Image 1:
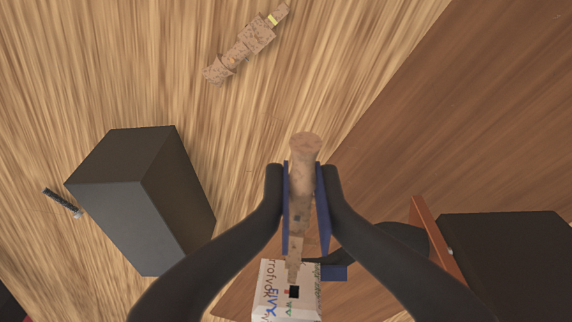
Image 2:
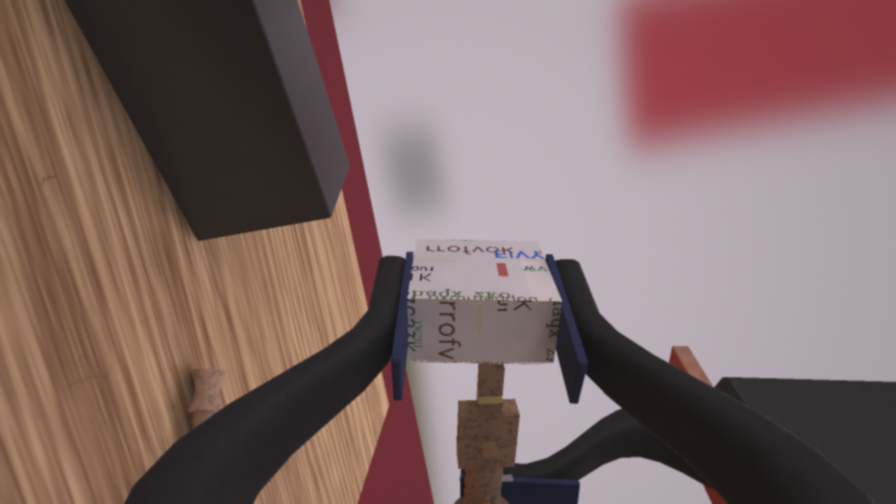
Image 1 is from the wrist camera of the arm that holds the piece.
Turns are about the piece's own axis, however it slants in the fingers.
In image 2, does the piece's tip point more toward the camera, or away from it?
Toward
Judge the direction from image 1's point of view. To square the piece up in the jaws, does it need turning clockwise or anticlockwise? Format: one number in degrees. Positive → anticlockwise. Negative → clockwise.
8.7
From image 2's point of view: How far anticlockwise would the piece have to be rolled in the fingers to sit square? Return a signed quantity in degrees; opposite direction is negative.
-8.7
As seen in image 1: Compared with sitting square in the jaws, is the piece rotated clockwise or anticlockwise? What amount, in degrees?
Clockwise, 8.7°
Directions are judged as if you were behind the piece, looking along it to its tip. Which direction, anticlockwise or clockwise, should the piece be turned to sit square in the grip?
Anticlockwise
